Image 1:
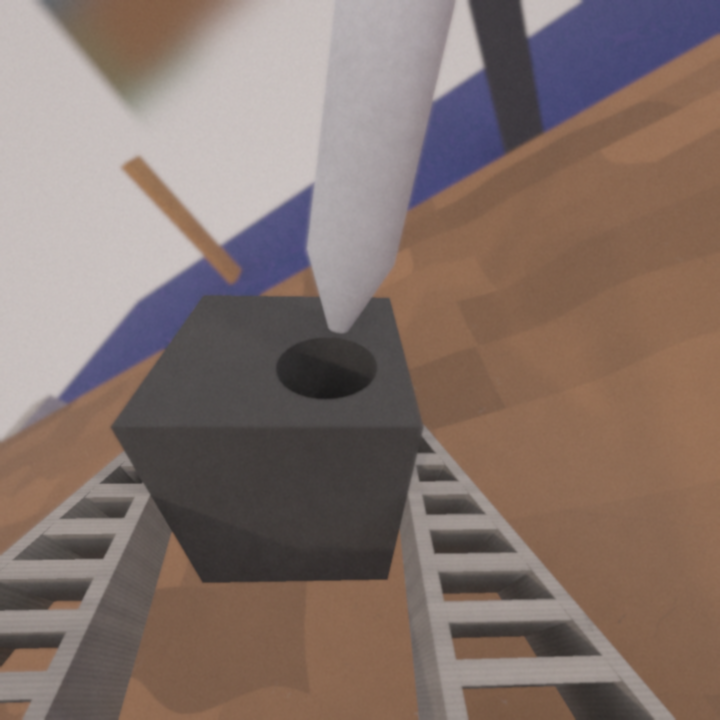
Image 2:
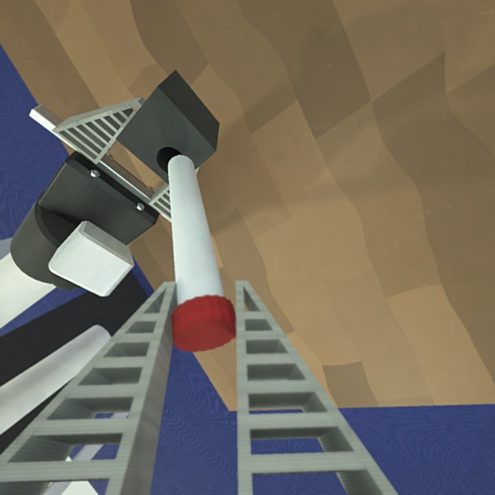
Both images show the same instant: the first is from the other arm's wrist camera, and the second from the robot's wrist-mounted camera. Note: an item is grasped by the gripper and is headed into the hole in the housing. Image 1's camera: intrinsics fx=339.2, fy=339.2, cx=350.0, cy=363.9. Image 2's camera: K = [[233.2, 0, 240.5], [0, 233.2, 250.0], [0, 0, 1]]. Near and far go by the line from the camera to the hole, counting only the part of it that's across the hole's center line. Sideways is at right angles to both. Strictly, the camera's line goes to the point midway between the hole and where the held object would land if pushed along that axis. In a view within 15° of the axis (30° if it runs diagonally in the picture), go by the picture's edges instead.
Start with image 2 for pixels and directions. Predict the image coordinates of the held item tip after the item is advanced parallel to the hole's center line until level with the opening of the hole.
(180, 155)

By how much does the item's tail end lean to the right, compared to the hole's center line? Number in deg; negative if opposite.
+11

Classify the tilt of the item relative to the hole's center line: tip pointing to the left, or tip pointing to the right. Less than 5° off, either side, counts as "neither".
left

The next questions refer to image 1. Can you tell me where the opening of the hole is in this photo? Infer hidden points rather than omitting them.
(326, 364)

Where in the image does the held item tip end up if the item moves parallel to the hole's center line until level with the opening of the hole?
(338, 341)

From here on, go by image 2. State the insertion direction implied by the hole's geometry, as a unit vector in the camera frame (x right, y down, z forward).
[-0.02, -0.71, 0.71]

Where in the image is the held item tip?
(179, 157)

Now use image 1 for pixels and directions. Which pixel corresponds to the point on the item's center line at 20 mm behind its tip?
(361, 197)

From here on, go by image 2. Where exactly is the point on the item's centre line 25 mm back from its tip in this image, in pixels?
(183, 180)

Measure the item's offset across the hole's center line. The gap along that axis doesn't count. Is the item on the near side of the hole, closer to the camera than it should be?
Yes

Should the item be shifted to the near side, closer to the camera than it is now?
No

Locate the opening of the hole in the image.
(170, 160)

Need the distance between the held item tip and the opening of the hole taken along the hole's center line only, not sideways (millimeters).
2.6

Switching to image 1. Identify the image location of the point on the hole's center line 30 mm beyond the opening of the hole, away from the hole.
(322, 134)

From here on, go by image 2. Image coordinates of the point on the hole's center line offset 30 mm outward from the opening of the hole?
(158, 188)

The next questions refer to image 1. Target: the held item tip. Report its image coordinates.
(338, 328)
